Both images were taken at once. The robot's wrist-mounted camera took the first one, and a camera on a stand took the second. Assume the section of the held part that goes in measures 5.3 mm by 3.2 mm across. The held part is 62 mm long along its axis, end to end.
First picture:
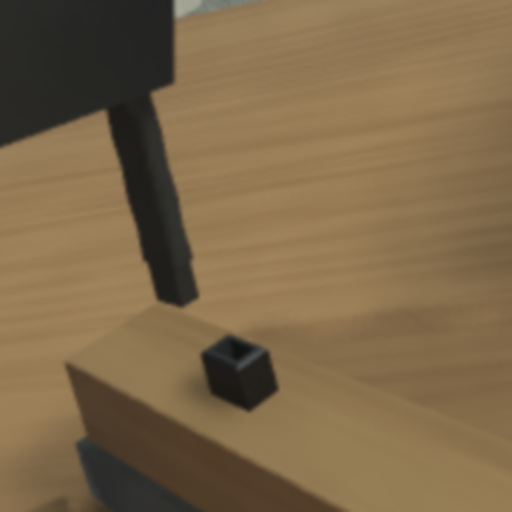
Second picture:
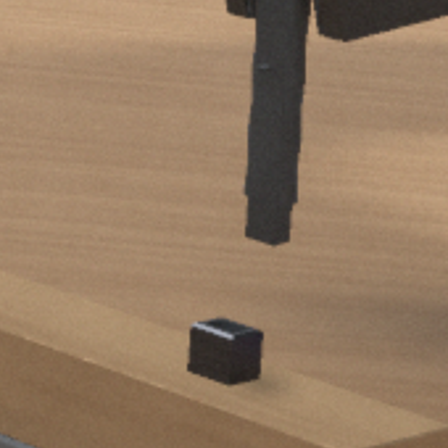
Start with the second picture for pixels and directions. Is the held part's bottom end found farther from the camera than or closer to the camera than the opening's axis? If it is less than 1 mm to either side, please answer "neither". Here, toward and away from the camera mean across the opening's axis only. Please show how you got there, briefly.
The second picture: lower end at [267, 239], opening at [227, 326]
The first picture: lower end at [178, 299], opening at [232, 349]
Let g be the gap along the axis, d the offset away from the second picture's camera, and s the offset to the right in the second picture
s ≈ 4.4 mm
In the second picture it looks 12.2 mm out along the axis: 0.96 g + 0.27 d = 12.2
In the first picture it looks 7.8 mm out along the axis: 0.86 g - 0.5 d + 0.1 s = 7.8
Solving: g = 11.4 mm, d = 4.8 mm
So: Farther

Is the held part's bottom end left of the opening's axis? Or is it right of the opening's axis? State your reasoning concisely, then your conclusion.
Lower end at [267, 239], opening at [227, 326]
Gap along the axis ≈ 11.3 mm
Pushed straight in, it lands at [260, 319]
Its miss has a component of 32.7 px right
Scale that way ≈ 7.36 px/mm
Offset = 32.7 / 7.36 = 4.4 mm
So: Right

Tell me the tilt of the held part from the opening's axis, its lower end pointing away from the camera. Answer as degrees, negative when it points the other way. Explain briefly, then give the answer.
Lower end at [267, 239]
30 mm back along its center line: [281, 28]
If it were straight, that would be at [284, 24]
The difference has a component of 3.1 px closer to the camera
At about 1.37 px/mm, that's 3.1 / 1.37 = 2.3 mm
Its rear end leans asin(2.3 / 30) = 4° that way, so its lower end points farther from the camera
So: 4

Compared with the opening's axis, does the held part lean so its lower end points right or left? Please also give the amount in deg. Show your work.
Lower end at [267, 239]
30 mm back along its center line: [281, 28]
If it were straight, that would be at [284, 24]
The difference has a component of 2.8 px left
At about 7.47 px/mm, that's 2.8 / 7.47 = 0.4 mm
Its rear end leans asin(0.4 / 30) = 1° that way, so its lower end points right
So: Right, 1°

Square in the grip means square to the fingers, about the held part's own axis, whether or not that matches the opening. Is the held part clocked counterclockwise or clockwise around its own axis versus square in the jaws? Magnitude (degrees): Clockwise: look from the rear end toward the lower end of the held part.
Can't tell exactly from this view: probably between 25° clockwise and 7° counterclockwise. I'd look again from closer, or from another side.

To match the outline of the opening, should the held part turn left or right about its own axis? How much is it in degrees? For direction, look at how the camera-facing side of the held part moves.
Can't tell exactly from this view: probably between 29° left and 4° right. I'd look again from closer, or from another side.
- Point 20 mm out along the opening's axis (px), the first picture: [197, 220]
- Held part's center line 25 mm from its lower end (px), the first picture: [133, 123]
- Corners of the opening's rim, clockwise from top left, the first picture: [210, 349], [228, 337], [255, 348], [237, 361]
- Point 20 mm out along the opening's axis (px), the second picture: [238, 183]
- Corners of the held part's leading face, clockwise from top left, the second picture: [244, 237], [260, 232], [289, 242], [274, 246]
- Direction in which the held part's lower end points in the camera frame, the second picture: [-0.09, 0.96, 0.27]
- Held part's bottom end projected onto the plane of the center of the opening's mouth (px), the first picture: [199, 373]

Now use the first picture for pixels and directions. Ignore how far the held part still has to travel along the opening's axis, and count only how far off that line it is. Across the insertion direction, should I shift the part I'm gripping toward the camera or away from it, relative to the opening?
I should shift it away from the camera.

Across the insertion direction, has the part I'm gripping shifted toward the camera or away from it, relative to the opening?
It has shifted toward the camera.
